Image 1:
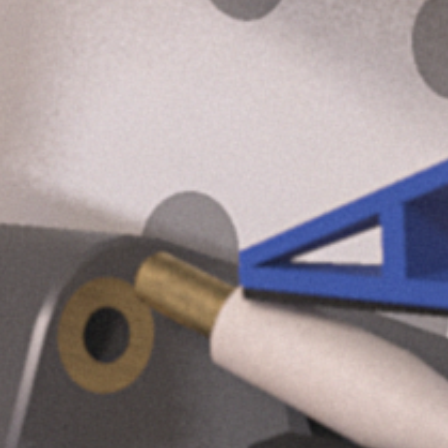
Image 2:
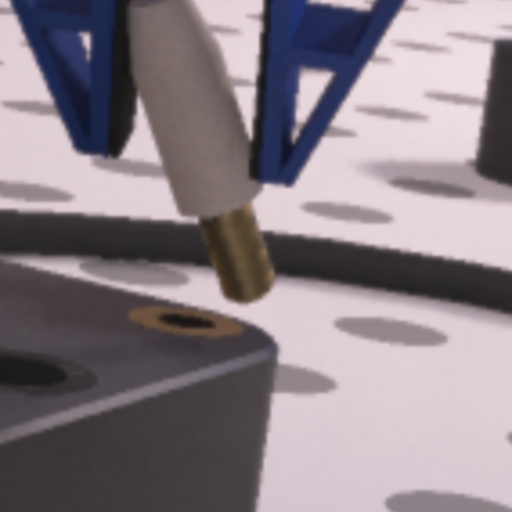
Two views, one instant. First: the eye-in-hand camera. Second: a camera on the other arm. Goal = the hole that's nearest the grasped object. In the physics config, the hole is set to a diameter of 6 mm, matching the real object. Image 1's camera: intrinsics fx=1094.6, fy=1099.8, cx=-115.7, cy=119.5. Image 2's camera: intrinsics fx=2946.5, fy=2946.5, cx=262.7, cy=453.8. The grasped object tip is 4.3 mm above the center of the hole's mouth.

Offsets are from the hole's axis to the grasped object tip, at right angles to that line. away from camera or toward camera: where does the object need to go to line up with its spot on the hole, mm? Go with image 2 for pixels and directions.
away from camera, 3 mm
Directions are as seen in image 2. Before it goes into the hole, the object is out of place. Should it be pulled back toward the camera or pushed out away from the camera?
Pushed out
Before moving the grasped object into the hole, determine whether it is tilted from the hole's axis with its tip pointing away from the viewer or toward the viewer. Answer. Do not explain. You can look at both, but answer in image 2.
away
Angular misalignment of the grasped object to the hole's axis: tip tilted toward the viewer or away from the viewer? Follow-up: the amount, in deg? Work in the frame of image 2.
away, 15 degrees
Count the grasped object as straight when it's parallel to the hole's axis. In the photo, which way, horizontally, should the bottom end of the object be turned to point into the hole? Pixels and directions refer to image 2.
Left
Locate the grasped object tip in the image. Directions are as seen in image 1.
(146, 274)
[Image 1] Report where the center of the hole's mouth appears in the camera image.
(106, 334)
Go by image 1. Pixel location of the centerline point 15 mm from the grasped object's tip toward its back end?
(277, 342)
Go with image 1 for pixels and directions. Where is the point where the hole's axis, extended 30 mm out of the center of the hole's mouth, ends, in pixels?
(326, 386)
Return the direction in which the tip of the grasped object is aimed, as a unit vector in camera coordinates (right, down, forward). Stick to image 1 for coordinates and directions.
[-0.63, -0.31, 0.71]
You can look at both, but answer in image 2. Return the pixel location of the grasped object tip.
(251, 294)
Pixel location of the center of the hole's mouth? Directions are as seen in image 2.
(186, 321)
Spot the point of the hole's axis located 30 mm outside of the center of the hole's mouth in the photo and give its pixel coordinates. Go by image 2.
(224, 24)
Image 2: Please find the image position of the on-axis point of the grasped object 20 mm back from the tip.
(193, 114)
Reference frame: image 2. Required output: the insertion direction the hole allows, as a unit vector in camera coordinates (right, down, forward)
[-0.13, 0.96, 0.26]
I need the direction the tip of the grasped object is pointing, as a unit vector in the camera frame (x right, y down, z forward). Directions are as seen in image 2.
[0.28, 0.84, 0.47]
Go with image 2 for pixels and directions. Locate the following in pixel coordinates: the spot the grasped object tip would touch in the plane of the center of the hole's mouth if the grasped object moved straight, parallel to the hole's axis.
(245, 336)
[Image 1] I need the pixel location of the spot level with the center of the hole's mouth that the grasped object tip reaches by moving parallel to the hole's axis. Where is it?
(121, 270)
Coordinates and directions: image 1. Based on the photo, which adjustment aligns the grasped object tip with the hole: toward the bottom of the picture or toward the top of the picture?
down
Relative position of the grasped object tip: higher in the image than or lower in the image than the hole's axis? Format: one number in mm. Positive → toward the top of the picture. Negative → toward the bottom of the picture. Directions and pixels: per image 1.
+7
